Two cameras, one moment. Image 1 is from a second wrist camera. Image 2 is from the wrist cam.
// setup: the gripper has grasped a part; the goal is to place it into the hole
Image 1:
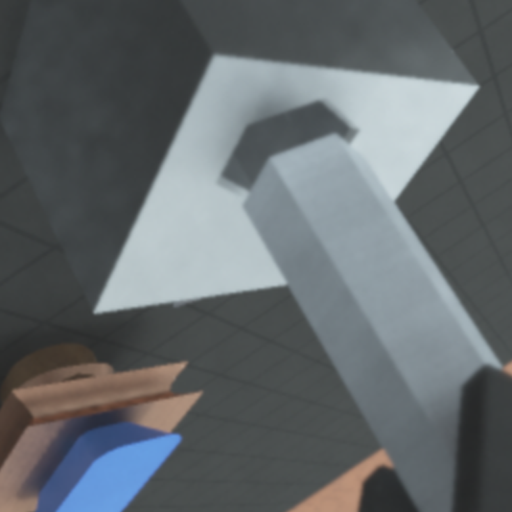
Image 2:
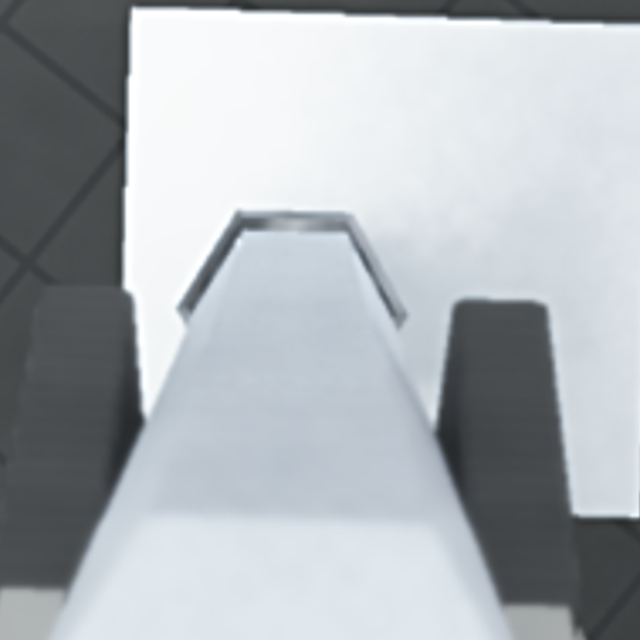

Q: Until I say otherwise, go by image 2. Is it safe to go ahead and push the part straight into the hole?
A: Yes. It's lined up and straight, so guide it straight in.
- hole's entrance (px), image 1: (290, 155)
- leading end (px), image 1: (305, 181)
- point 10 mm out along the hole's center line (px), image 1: (321, 204)
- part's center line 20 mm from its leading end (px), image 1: (369, 285)
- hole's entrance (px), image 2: (291, 311)
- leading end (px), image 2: (292, 321)
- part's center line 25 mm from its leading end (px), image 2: (291, 369)
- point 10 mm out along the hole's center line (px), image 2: (290, 328)
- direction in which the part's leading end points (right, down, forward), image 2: [0.00, -0.01, 1.00]
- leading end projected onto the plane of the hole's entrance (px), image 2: (292, 312)
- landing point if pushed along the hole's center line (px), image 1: (289, 156)
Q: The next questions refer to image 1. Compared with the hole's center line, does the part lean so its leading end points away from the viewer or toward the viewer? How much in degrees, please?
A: 0°
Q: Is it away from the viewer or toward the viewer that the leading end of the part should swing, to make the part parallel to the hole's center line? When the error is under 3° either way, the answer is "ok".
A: ok
